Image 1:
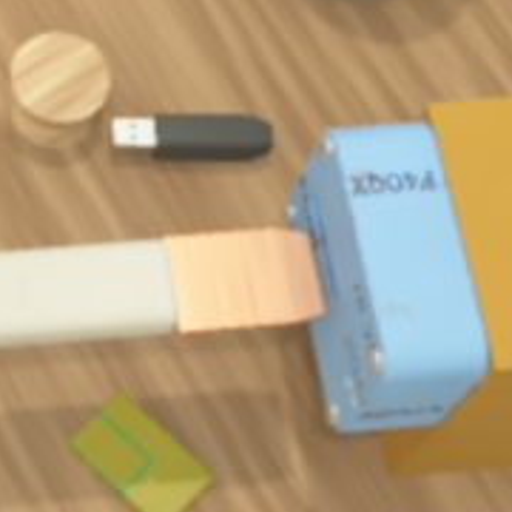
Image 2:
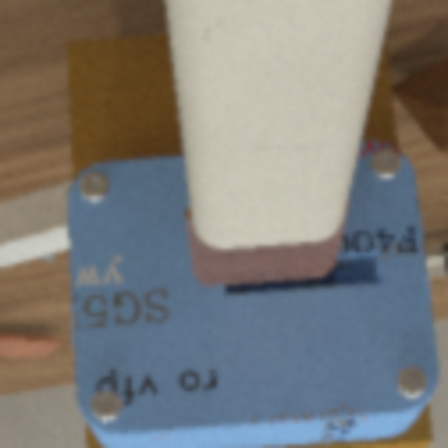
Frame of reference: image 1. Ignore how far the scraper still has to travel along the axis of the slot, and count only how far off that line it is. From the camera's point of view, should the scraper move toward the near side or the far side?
Toward the far side.
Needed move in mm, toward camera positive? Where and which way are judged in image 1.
-4.1 mm
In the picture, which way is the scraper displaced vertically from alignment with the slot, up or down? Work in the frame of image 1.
Down
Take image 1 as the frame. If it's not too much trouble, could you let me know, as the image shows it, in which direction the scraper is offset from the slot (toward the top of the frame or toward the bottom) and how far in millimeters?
Toward the bottom of the frame, 6.2 mm
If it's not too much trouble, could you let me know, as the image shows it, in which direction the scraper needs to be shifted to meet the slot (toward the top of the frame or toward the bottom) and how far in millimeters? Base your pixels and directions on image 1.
Toward the top of the frame, 6.2 mm
